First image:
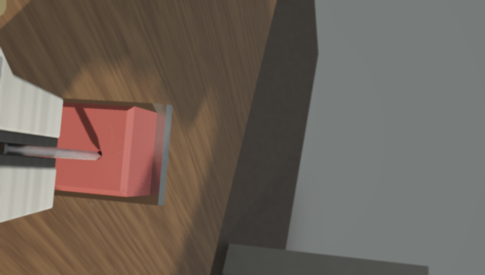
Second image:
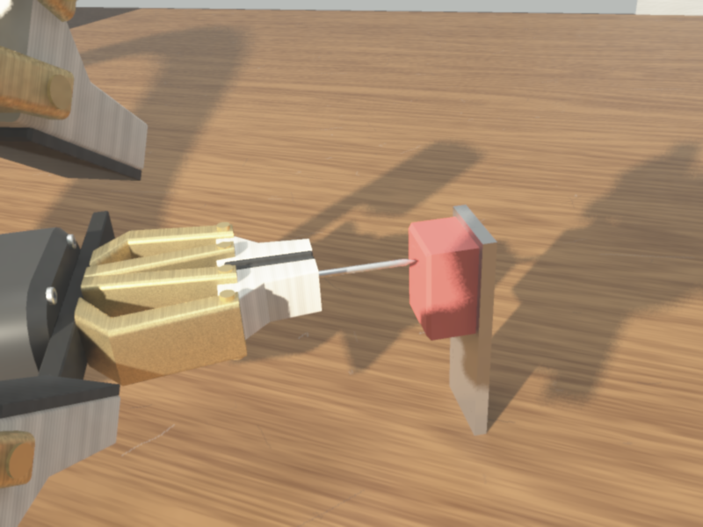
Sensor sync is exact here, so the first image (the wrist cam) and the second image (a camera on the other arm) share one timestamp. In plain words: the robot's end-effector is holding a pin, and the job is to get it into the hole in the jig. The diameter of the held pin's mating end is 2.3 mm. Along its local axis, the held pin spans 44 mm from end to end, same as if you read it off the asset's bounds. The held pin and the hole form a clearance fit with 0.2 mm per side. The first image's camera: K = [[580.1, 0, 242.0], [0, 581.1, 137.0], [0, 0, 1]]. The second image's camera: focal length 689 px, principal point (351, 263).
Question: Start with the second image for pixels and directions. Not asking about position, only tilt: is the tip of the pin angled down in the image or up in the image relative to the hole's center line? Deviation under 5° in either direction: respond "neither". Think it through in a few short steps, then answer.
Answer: Tip at (414, 260)
30 mm back along its center line: (326, 273)
If it were straight, that would be at (326, 273)
The difference has a component of 0.0 px down in the image
At about 3.04 px/mm, that's 0.0 / 3.04 = 0.0 mm
Its rear end leans asin(0.0 / 30) = 0° that way
=> neither

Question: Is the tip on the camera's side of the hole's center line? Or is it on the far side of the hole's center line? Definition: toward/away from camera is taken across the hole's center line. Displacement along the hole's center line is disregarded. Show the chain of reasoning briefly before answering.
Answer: The second image: tip at (414, 260), hole at (418, 263)
The first image: tip at (100, 156), hole at (97, 154)
Let g be the gap along the axis, d the offset away from the second image's camera, and s the offset downward in the second image
s ≈ -1.1 mm
In the second image it looks 1.0 mm out along the axis: 0.97 g + 0.23 d = 1.0
In the first image it looks 0.4 mm across the axis (down is positive): -0.86 d + 0.51 s = 0.4
Solving: g = 1.3 mm, d = -1.1 mm
=> camera's side

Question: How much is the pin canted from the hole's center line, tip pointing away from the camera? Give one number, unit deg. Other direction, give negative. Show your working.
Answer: If it were straight, the pin would be seen about 77° from end-on
It's seen about 77° from end-on
Its rear end leans 77 - 77 = 0°
=> 0

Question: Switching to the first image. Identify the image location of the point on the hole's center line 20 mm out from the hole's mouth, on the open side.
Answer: (56, 150)

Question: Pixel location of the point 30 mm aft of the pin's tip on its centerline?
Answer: (34, 151)

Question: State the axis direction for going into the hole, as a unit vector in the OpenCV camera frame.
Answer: [0.23, 0.07, 0.97]

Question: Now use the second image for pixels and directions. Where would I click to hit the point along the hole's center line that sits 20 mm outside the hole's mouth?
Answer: (360, 272)

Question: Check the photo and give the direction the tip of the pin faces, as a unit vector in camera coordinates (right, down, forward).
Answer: [0.98, -0.14, 0.14]

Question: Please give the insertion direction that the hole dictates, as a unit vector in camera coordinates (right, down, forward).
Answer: [0.98, -0.14, 0.14]

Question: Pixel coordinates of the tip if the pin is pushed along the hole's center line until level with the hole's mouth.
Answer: (418, 260)

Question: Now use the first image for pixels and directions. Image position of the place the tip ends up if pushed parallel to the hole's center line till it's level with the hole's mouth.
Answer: (102, 156)
